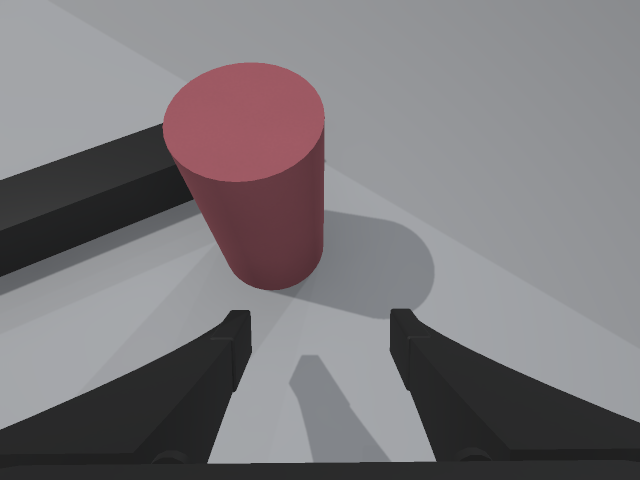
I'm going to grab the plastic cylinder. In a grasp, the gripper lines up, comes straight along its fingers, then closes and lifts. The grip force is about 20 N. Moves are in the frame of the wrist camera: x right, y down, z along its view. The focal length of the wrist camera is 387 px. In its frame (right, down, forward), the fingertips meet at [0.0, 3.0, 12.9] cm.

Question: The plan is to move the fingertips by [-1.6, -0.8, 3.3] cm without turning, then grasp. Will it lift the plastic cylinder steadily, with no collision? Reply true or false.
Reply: false

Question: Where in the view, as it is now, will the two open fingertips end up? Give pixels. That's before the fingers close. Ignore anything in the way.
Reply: [227, 293] and [337, 292]

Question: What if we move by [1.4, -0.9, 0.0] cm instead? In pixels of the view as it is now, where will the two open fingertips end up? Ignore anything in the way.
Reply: [295, 305] and [433, 304]

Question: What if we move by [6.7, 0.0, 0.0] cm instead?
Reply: [452, 332] and [591, 330]

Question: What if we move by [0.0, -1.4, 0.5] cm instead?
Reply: [254, 287] and [387, 285]
